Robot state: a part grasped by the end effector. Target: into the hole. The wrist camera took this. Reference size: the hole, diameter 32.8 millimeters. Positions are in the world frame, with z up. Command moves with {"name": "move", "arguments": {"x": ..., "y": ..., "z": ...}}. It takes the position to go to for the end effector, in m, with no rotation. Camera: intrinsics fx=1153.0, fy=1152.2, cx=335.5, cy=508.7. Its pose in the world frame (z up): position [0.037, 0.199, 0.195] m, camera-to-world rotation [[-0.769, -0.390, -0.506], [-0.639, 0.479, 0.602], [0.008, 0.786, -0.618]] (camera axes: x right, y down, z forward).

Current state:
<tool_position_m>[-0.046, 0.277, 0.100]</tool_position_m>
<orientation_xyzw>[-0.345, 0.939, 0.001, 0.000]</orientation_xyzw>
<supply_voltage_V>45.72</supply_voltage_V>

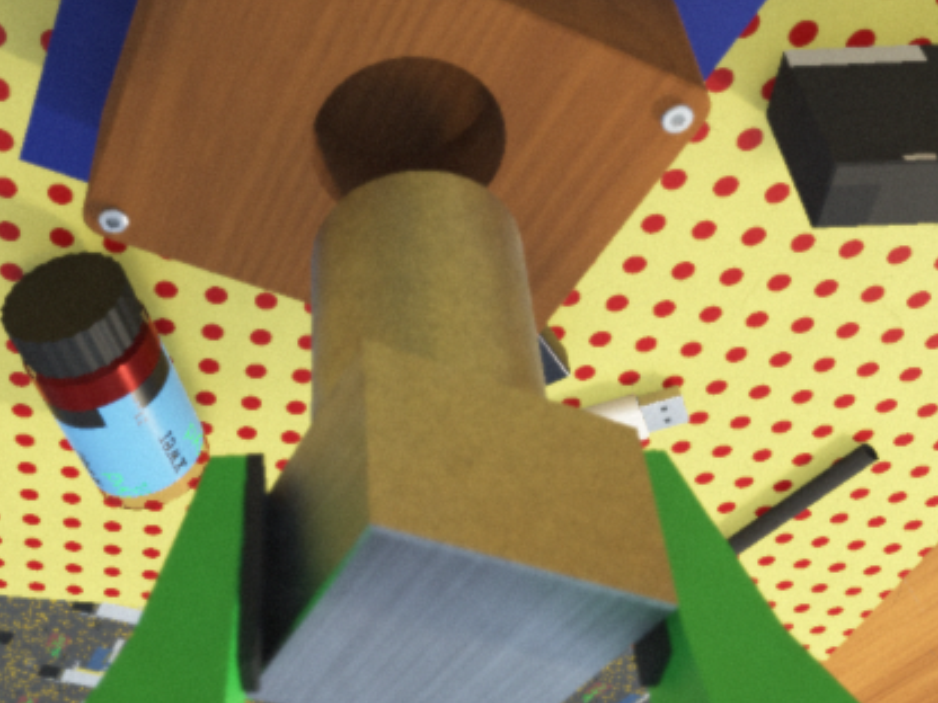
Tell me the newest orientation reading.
[-0.345, 0.939, 0.001, 0.000]

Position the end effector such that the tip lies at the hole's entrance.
{"name": "move", "arguments": {"x": -0.046, "y": 0.277, "z": 0.071}}

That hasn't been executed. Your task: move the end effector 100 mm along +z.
{"name": "move", "arguments": {"x": -0.046, "y": 0.277, "z": 0.200}}
